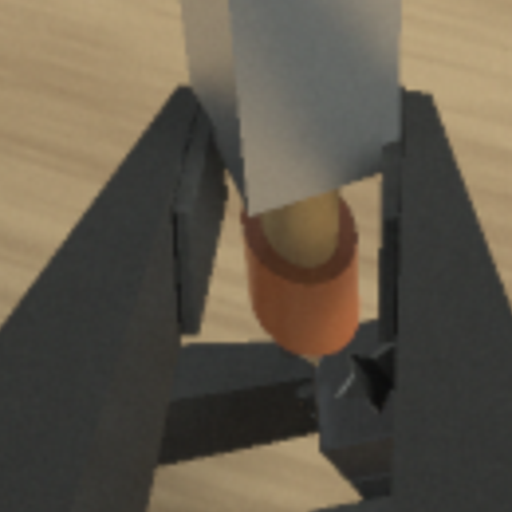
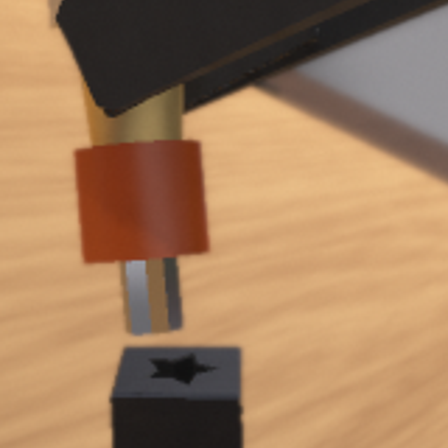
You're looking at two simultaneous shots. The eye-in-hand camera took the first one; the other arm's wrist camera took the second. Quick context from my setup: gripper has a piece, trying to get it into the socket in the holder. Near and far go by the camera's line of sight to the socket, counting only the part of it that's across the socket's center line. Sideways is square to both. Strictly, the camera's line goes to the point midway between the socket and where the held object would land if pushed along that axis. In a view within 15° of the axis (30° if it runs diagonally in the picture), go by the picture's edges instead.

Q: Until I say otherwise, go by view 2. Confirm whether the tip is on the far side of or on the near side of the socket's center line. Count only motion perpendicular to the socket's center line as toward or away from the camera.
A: near side
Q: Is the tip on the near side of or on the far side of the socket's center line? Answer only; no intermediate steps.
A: near side
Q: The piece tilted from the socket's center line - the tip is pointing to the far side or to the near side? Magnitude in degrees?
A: near side, 18 degrees
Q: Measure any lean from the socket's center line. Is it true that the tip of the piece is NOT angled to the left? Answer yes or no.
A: yes
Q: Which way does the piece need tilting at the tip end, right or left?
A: Left
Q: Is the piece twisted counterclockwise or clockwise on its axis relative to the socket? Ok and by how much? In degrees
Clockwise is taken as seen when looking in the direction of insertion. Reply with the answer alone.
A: counterclockwise, 18 degrees
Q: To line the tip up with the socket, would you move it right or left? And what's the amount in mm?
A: right, 2 mm
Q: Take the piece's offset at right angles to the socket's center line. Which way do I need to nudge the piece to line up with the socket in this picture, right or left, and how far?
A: Right, 2 mm
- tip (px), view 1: (306, 342)
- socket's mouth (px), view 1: (375, 376)
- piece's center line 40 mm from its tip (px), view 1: (288, 57)
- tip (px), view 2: (153, 332)
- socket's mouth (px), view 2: (178, 368)
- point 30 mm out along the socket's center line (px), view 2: (172, 82)
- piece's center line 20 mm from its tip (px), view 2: (136, 130)
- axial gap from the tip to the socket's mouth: 6 mm
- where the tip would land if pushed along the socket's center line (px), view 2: (155, 387)
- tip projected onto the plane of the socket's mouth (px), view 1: (327, 368)
